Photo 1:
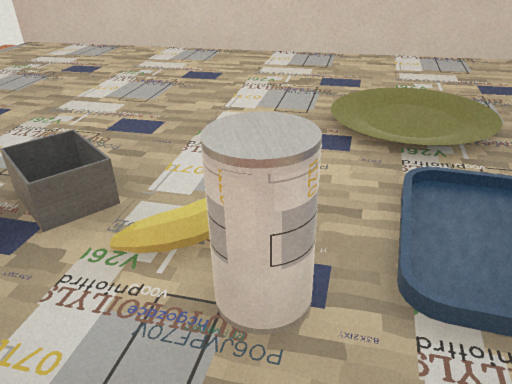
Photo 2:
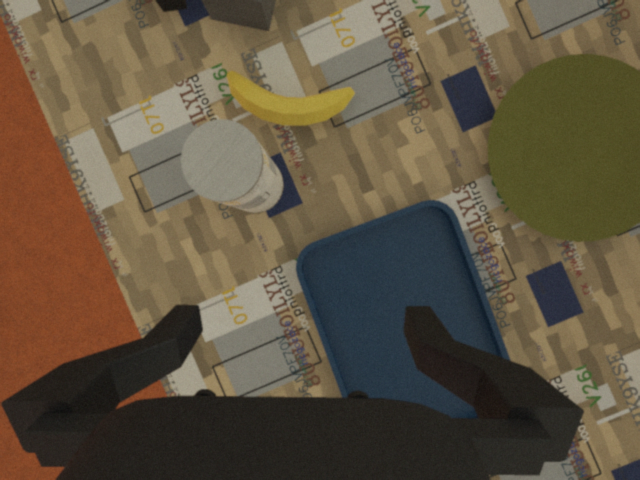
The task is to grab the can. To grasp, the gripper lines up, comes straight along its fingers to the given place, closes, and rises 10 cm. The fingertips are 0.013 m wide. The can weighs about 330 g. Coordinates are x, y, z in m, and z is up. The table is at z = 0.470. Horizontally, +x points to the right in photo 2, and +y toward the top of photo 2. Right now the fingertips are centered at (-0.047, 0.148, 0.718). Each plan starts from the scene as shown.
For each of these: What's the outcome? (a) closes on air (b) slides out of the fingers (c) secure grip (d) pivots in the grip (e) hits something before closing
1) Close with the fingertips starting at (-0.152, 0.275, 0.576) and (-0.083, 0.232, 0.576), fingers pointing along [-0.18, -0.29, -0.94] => c
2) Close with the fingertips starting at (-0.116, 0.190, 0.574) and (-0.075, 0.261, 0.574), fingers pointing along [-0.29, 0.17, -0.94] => b
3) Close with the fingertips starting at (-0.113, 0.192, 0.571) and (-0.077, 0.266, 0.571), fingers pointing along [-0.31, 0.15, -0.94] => b
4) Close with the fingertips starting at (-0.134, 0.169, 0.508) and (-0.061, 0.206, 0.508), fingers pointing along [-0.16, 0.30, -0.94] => a
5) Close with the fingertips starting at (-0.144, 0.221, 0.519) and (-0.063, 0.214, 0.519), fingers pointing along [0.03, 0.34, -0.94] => e
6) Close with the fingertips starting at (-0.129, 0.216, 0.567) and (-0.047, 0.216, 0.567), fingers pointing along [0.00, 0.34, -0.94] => e
